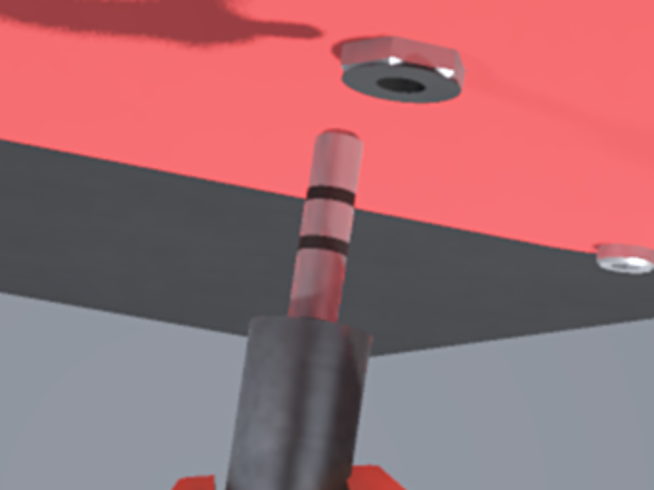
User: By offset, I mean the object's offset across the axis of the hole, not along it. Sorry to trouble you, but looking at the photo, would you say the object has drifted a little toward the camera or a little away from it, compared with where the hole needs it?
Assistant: toward
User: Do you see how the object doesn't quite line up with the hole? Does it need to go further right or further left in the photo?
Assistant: It needs to go further right.
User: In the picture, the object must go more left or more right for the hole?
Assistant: More right
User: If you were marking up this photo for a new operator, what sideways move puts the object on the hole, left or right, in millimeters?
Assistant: Right, 4 mm
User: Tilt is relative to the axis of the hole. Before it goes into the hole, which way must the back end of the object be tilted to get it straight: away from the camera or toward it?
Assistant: The back end must be tilted 2.5° away from the camera.
